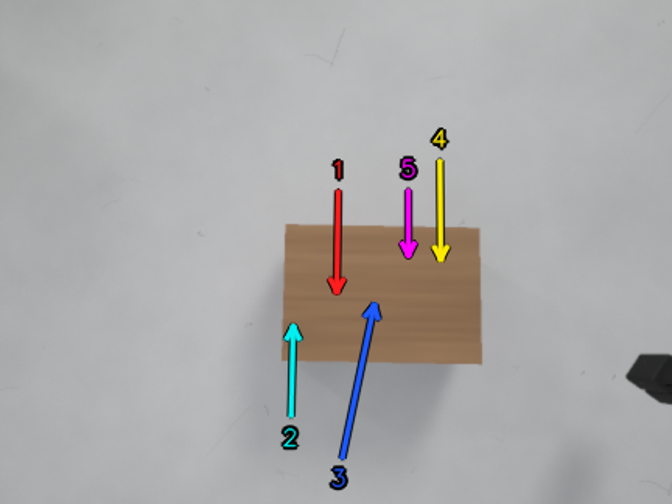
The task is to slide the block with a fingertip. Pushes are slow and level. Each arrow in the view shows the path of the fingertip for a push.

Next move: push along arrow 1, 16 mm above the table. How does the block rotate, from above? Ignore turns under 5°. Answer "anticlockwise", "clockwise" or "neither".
anticlockwise

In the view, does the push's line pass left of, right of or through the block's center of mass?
Left of it

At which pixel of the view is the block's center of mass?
(377, 297)

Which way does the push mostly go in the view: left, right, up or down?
down

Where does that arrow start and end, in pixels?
From (338, 191) to (336, 292)
